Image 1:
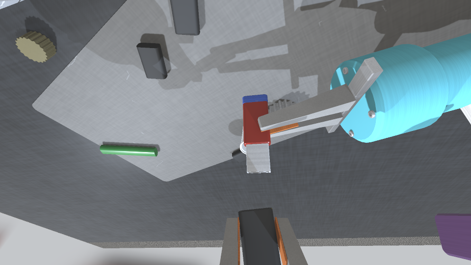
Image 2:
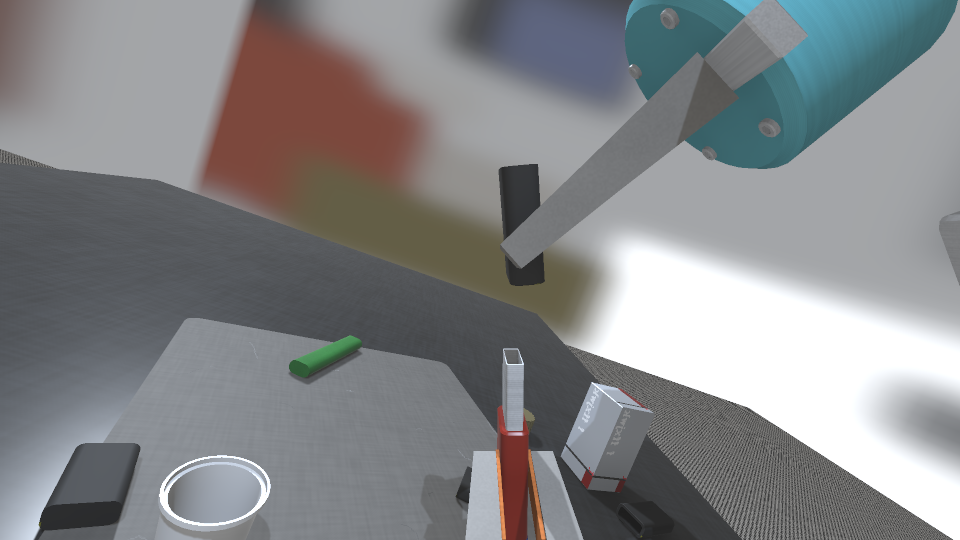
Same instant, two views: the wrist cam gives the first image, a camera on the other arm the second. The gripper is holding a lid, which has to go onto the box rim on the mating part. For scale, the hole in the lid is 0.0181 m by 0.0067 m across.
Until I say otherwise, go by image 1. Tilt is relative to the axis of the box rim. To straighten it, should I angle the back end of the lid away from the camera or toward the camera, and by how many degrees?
Toward the camera, 5 degrees

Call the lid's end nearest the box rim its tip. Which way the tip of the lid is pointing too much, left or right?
It points too much to the left.

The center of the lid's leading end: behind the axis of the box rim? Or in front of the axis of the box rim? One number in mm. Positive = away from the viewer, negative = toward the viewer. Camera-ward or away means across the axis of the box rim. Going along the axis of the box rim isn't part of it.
-3.6

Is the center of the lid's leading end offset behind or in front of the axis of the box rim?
in front

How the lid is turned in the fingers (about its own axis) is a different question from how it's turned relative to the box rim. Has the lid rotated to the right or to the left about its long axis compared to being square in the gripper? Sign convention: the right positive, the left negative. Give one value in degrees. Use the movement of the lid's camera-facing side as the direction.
-7
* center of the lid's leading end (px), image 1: [255, 209]
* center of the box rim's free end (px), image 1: [258, 172]
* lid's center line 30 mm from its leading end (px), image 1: [262, 262]
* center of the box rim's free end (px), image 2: [512, 356]
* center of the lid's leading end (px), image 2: [524, 277]
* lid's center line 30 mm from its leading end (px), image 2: [517, 182]
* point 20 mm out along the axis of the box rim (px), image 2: [513, 294]
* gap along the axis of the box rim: 24.8 mm
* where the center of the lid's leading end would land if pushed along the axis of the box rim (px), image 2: [523, 353]
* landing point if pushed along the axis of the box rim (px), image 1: [253, 171]
